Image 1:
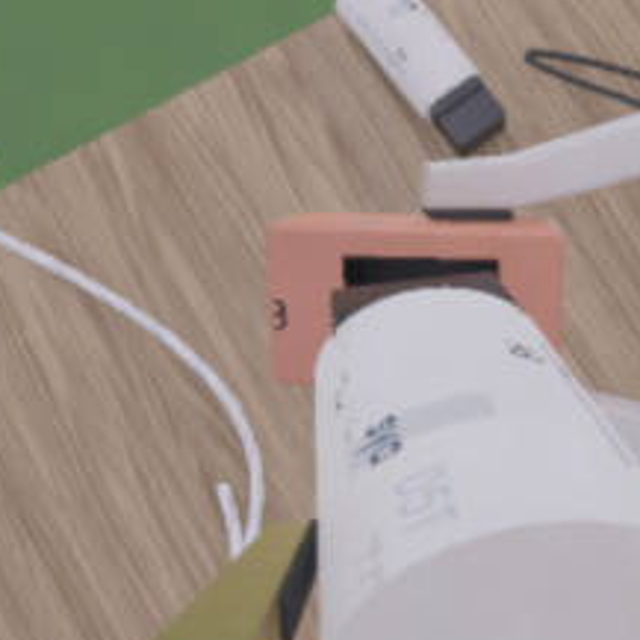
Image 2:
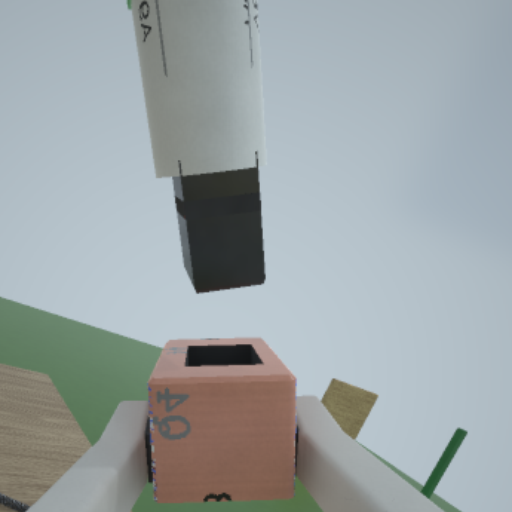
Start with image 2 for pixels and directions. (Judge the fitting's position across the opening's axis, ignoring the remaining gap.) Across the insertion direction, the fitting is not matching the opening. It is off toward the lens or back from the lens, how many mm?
Toward the lens, 0.9 mm.
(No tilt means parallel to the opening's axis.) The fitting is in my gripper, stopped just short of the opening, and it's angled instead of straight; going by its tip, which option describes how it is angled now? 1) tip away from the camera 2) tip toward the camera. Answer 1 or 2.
1
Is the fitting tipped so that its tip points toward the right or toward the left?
Its tip points toward the right.
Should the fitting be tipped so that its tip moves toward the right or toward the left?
Its tip should move toward the left.
